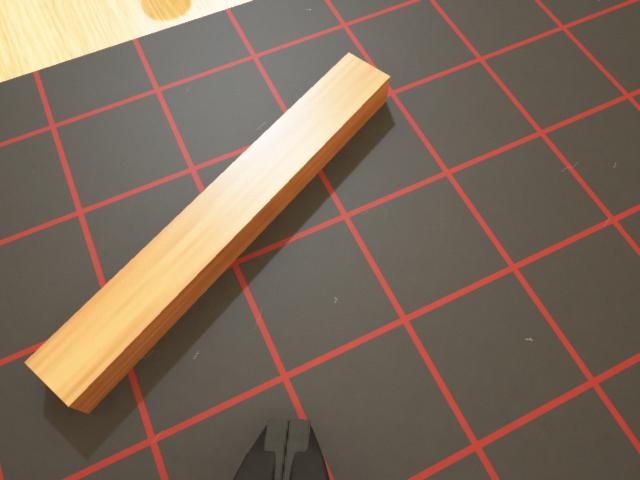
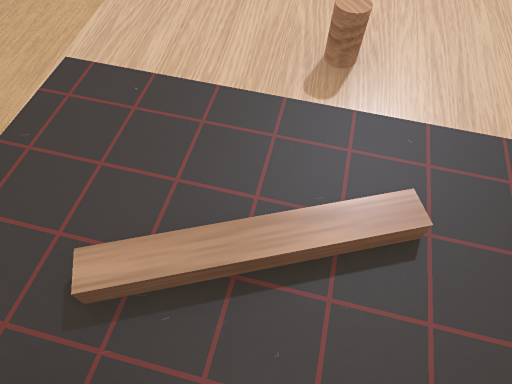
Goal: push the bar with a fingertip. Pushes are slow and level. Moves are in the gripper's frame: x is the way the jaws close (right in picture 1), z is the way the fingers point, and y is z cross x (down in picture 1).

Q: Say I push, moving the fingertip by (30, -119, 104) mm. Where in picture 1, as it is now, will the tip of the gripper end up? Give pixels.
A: (376, 52)

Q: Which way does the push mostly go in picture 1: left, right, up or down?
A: up

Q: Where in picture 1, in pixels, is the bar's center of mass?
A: (235, 210)

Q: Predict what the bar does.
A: It slides, and turns counterclockwise by about 10° (seen from above).
